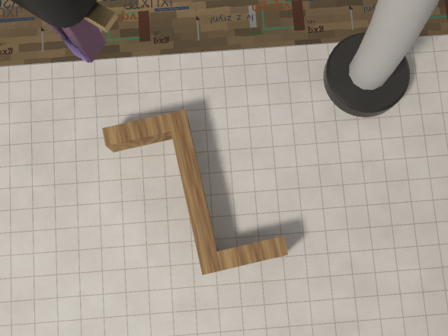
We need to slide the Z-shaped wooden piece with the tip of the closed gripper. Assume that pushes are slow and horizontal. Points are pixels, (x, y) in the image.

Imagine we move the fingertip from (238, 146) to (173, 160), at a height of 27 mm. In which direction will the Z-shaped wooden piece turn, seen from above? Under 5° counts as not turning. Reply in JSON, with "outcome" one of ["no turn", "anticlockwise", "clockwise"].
{"outcome": "anticlockwise"}
